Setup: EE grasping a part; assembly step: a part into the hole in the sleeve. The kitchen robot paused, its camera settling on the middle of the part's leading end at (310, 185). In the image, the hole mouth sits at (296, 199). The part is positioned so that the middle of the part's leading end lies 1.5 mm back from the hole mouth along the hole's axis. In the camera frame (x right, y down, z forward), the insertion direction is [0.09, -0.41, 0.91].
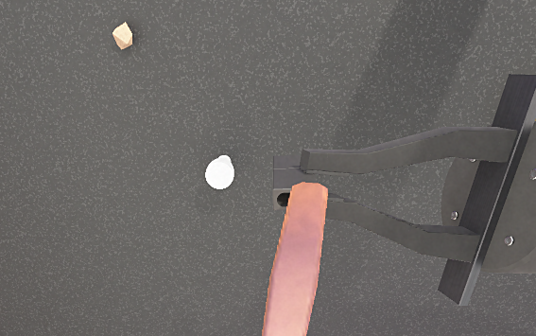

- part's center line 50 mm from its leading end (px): (297, 260)
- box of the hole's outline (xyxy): [277, 192, 315, 206]
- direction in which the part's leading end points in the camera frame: [0.23, -0.61, 0.76]
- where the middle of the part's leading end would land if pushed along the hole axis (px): (310, 185)
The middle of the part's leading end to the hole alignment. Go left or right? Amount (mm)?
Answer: left, 6.9 mm
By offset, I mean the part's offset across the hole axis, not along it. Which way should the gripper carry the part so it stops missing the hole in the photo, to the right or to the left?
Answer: It should carry it to the left.
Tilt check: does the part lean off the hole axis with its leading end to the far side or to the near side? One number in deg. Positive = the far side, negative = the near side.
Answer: -12
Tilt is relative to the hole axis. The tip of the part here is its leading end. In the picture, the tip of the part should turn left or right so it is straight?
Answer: left
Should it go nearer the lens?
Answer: No
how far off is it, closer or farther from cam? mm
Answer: closer, 4.8 mm
